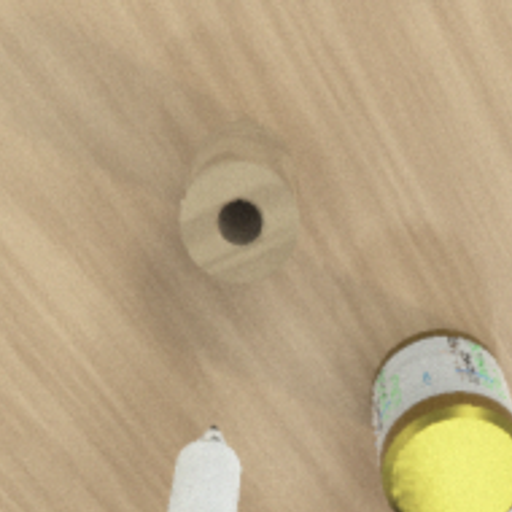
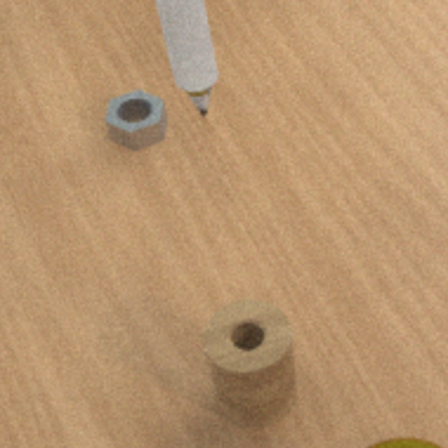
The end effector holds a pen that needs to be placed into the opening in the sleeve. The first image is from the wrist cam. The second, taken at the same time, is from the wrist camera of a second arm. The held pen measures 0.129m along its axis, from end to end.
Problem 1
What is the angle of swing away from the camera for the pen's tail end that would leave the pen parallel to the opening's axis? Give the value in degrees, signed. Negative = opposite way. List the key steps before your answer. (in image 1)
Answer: Leading end at (214,427)
20 mm back along its center line: (203,504)
If it were straight, that would be at (206,500)
The difference has a component of 4.7 px away from the camera
At about 6.72 px/mm, that's 4.7 / 6.72 = 0.7 mm
Its tail end leans asin(0.7 / 20) = 2° that way, so its leading end points toward the camera
So: -2

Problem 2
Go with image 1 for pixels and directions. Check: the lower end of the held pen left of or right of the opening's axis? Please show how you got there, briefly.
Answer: Leading end at (214,427), opening at (239,224)
Gap along the axis ≈ 85.2 mm
Pushed straight in, it lands at (234,230)
Its miss has a component of 4.7 px left
Scale that way ≈ 5.0 px/mm
Offset = 4.7 / 5.0 = 0.9 mm
So: left

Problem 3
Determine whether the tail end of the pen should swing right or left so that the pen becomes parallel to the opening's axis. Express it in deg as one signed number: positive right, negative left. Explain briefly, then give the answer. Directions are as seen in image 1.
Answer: Leading end at (214,427)
20 mm back along its center line: (203,504)
If it were straight, that would be at (206,500)
The difference has a component of 2.5 px left
At about 7.82 px/mm, that's 2.5 / 7.82 = 0.3 mm
Its tail end leans asin(0.3 / 20) = 1° that way, so its leading end points right
So: 1

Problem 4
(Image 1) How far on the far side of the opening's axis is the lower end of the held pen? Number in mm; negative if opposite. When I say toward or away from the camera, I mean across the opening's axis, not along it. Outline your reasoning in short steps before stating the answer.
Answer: Image 1: leading end at (214,427), opening at (239,224)
Image 2: leading end at (204,115), opening at (247,334)
Let g be the gap along the axis, d the offset away from image 1's camera, and s the offset to the right in image 1
s ≈ -0.9 mm
In image 1 it looks 27.3 mm out along the axis: 0.31 g + 0.95 d + 0.01 s = 27.3
In image 2 it looks 47.0 mm out along the axis: 0.56 g - 0.76 d - 0.34 s = 47.0
Solving: g = 84.8 mm, d = 1.1 mm
So: 1.1
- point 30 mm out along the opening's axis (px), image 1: (234,278)
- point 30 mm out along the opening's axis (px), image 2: (236,269)
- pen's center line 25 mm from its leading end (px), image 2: (184,23)
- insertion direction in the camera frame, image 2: [-0.04, 0.63, 0.78]
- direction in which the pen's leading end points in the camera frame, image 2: [-0.02, 0.61, 0.80]
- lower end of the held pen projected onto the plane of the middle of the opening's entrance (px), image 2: (243,338)
